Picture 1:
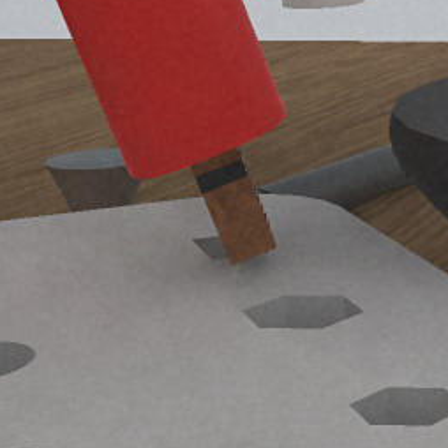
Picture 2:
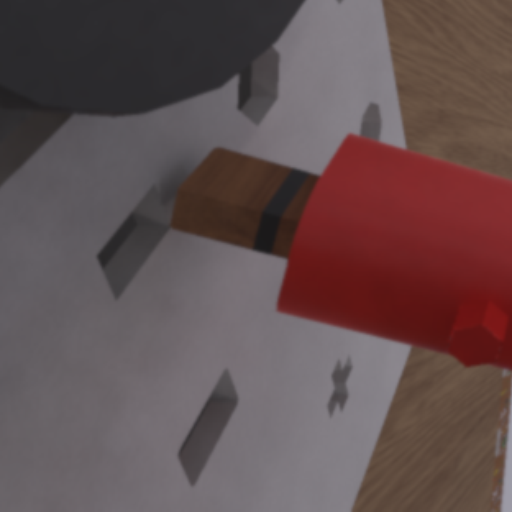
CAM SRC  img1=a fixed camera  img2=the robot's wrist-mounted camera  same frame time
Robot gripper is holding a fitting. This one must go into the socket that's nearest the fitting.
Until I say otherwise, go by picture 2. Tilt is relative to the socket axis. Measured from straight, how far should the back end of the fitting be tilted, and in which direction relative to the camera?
14.4°, toward the camera
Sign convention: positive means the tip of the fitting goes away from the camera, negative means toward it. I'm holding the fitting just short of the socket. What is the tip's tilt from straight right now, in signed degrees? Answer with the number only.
-14.4
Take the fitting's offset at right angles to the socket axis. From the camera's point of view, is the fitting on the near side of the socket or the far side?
The far side.
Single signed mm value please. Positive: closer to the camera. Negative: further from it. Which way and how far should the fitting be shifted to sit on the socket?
5.9
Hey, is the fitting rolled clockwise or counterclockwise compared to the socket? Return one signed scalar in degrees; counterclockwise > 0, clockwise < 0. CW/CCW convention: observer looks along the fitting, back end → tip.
-11.4
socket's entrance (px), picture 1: [229, 245]
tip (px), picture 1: [251, 243]
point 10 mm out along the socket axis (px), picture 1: [225, 172]
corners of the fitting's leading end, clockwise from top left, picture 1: [227, 240], [268, 223], [276, 247], [232, 265]
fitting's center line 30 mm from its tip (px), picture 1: [164, 30]
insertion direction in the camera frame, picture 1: [0.05, 0.99, 0.11]
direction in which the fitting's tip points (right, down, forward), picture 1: [0.34, 0.91, 0.22]
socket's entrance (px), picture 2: [135, 240]
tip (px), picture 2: [192, 185]
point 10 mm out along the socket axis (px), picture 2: [219, 245]
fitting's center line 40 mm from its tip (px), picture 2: [495, 268]
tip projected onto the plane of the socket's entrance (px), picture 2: [174, 184]
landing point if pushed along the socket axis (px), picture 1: [252, 261]
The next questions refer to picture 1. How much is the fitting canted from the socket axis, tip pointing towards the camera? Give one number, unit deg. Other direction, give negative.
-5.7
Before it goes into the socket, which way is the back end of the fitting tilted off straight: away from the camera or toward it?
The back end is tilted 5.7° toward the camera.
